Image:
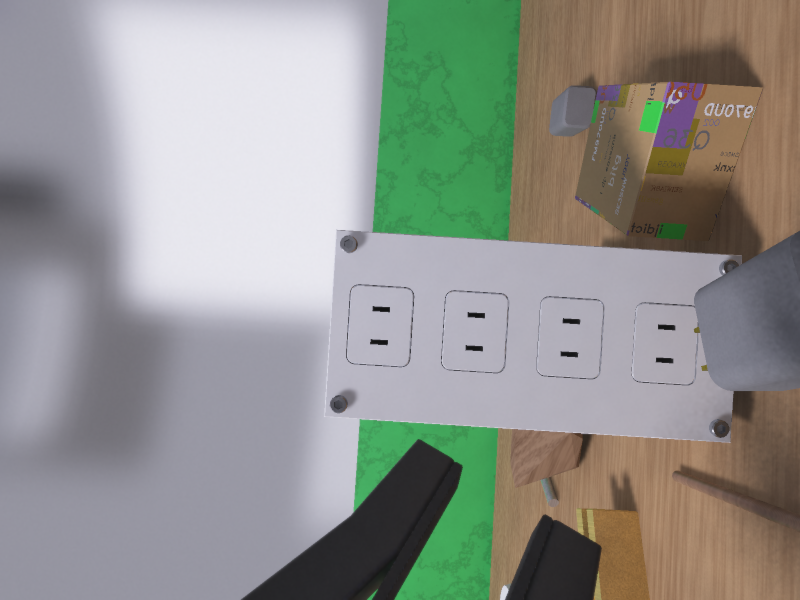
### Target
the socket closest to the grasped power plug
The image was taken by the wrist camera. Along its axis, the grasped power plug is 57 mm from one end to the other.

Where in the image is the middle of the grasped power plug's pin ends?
[706, 349]
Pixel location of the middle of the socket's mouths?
[665, 343]
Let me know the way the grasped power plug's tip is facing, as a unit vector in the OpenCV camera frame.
[0.02, 0.31, 0.95]
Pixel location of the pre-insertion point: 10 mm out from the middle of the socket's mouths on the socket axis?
[681, 346]
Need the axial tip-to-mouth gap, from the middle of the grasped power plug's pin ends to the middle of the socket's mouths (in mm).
22.7 mm
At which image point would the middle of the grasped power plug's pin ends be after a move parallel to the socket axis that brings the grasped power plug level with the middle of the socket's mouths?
[667, 343]
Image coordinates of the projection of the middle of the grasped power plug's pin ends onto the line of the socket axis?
[704, 349]
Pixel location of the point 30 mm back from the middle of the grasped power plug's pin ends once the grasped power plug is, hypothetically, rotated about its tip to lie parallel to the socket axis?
[781, 360]
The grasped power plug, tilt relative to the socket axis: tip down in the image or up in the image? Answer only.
down
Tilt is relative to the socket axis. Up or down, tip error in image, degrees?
Down 18°
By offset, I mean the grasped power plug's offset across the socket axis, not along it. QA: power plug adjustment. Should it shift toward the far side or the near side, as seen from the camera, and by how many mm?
Near side, 0.7 mm
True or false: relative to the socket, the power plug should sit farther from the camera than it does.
False
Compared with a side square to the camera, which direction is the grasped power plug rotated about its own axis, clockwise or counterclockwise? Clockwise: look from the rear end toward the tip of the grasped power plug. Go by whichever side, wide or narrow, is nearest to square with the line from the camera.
clockwise
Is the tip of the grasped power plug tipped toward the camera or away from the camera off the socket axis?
away
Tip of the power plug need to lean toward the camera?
Yes
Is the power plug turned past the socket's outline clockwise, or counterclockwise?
counterclockwise
